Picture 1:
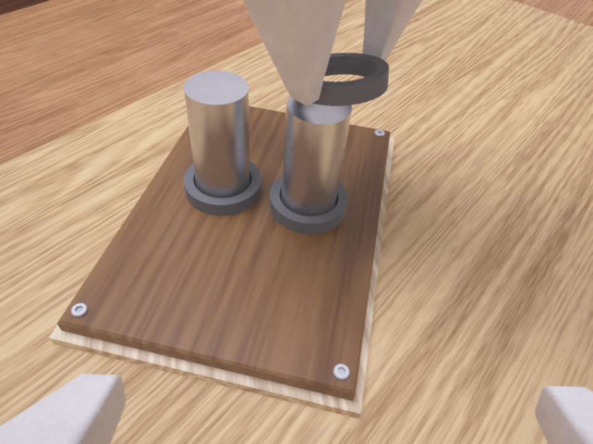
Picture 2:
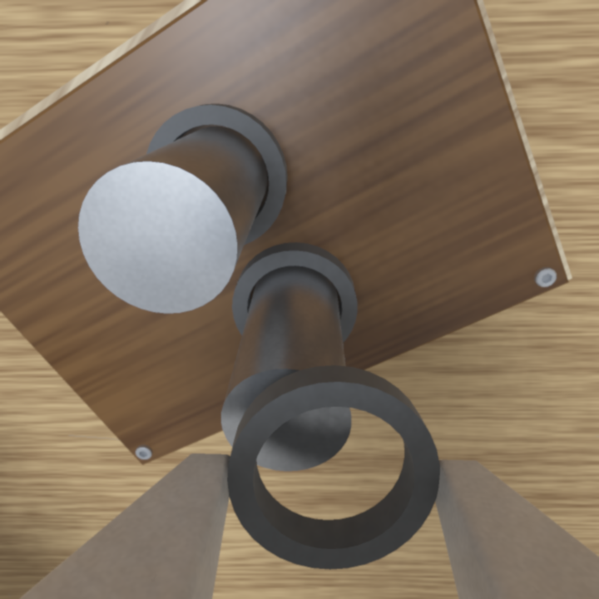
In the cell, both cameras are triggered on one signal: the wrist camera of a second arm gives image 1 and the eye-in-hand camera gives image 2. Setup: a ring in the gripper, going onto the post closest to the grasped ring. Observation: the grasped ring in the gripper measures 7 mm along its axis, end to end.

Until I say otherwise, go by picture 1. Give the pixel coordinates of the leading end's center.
(340, 87)
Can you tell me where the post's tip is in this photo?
(319, 105)
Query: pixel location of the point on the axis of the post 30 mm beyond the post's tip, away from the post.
(329, 18)
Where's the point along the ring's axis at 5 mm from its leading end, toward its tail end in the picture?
(340, 72)
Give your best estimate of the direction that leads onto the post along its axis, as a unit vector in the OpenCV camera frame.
[-0.06, 0.68, 0.73]
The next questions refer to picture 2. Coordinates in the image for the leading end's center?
(330, 456)
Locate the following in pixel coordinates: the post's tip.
(286, 423)
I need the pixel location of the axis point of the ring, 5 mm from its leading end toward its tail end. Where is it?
(333, 474)
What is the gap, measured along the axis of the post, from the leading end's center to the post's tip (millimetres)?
5.0 mm
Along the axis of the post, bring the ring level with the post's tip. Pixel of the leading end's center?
(329, 435)
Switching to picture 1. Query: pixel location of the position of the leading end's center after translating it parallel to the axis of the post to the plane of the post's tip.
(338, 99)
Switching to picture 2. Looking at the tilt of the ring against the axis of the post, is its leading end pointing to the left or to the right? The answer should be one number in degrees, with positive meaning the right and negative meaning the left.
-2
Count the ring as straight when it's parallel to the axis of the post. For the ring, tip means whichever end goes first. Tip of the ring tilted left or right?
Left
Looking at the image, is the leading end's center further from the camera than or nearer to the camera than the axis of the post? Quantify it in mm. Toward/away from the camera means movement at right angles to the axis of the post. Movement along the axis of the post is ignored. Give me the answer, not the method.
Further, 2.5 mm
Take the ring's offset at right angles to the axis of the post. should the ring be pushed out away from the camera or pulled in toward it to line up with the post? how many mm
pulled in toward the camera, 2.5 mm
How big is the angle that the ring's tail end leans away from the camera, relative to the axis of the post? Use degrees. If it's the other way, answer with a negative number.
-12
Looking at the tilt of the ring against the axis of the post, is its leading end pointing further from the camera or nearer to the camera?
Further
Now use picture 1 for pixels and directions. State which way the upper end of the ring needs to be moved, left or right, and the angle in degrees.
Right, 9 degrees
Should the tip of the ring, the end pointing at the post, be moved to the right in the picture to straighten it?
No
